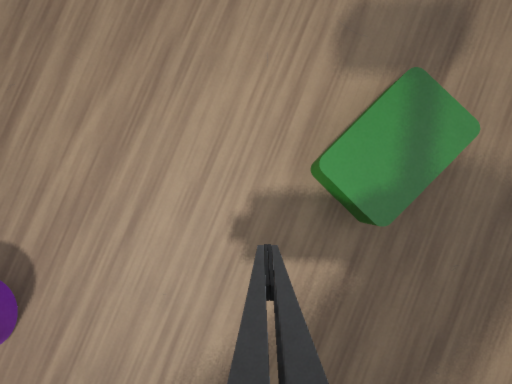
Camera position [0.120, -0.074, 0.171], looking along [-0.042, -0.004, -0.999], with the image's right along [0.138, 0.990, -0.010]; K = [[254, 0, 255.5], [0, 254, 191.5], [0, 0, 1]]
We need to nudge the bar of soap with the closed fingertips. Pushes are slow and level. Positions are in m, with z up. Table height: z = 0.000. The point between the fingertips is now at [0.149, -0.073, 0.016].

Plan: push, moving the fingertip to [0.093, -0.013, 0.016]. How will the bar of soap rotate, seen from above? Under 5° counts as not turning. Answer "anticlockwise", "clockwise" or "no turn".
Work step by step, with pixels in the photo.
The push goes from [267, 250] to [351, 144].
In the photo, it goes mostly up.
The center of mass is at [388, 150].
The push's line passes left of the center of mass.
Pushing up, left of the center of mass, turns it clockwise.
Answer: clockwise
